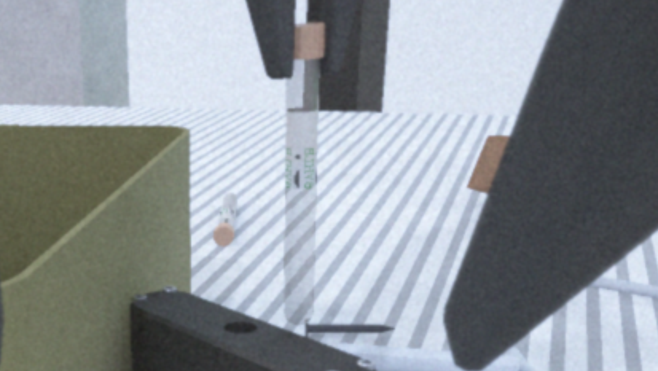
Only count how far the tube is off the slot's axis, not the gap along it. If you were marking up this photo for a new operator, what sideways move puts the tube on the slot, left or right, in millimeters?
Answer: Left, 17.4 mm
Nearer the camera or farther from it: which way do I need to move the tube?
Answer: Nearer the camera.
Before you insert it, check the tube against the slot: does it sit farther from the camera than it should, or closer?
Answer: Farther
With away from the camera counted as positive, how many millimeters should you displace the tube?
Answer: -3.4 mm
